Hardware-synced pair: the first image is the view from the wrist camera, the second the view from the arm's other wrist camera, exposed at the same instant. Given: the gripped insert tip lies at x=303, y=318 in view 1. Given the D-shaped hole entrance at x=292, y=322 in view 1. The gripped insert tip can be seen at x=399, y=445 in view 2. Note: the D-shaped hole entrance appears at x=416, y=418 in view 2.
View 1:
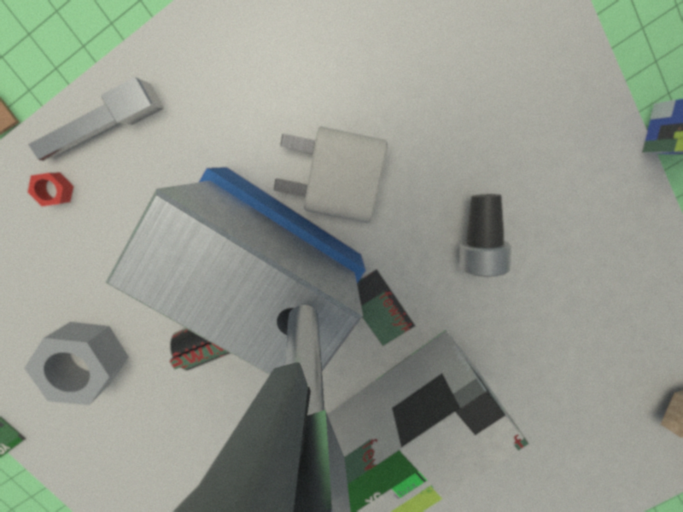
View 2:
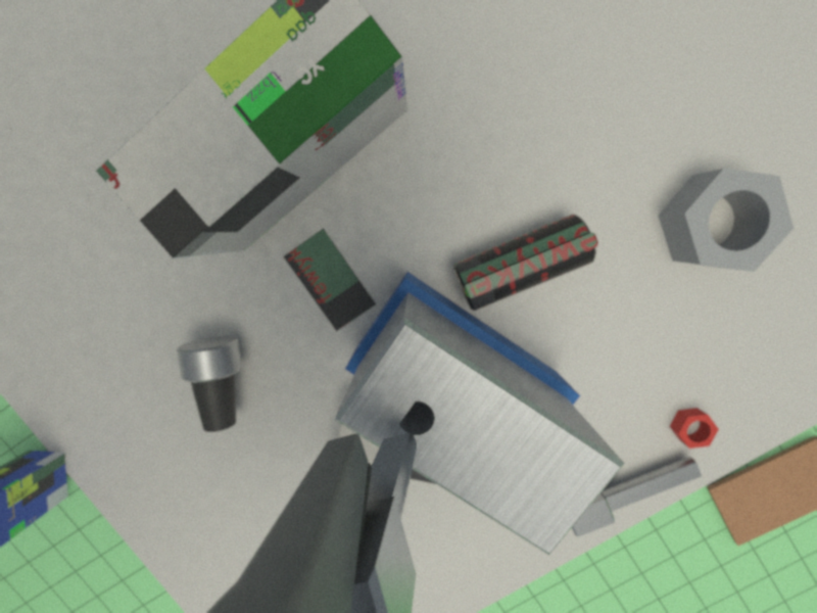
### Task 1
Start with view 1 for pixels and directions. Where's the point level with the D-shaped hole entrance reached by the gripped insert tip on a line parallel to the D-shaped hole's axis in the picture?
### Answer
x=305, y=309
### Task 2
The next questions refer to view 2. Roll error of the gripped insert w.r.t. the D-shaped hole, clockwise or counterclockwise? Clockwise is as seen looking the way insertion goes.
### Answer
clockwise
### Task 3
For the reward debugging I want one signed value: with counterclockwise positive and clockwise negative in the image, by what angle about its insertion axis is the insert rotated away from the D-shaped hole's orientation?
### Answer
-40°
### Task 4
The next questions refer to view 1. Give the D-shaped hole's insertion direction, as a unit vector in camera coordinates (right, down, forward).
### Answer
[-0.02, -0.24, 0.97]
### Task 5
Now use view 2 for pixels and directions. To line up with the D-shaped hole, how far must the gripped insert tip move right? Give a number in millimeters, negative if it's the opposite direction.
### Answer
4.4
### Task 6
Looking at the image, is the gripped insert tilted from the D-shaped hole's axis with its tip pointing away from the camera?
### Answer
yes
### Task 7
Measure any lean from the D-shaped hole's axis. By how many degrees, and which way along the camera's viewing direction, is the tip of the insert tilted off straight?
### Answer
7° away from the camera
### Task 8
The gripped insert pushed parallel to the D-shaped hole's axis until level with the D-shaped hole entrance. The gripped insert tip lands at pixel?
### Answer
x=400, y=433
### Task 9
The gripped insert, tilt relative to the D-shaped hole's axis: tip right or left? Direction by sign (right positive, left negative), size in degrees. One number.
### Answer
5
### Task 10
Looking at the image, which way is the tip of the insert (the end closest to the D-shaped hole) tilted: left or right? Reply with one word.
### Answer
right
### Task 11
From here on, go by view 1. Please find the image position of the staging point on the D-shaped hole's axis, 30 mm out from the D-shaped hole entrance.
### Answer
x=279, y=371
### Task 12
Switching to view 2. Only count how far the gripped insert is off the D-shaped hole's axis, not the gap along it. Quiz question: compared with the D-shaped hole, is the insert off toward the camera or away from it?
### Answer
Away from it
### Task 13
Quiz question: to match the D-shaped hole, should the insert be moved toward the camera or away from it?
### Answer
Toward it
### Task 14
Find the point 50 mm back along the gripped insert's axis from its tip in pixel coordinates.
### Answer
x=362, y=556
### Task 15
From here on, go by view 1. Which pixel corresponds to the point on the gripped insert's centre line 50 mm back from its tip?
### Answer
x=302, y=459
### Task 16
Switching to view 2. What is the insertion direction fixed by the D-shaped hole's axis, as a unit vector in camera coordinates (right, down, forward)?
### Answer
[0.02, -0.16, 0.99]
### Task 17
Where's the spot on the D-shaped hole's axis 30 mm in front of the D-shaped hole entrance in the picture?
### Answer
x=415, y=476
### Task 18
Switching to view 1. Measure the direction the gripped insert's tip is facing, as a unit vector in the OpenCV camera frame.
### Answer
[-0.09, -0.37, 0.92]
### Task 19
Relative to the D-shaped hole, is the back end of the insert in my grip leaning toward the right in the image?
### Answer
Yes
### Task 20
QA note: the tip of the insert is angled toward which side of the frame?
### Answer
Left
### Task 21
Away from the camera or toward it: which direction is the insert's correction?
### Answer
Away from the camera.
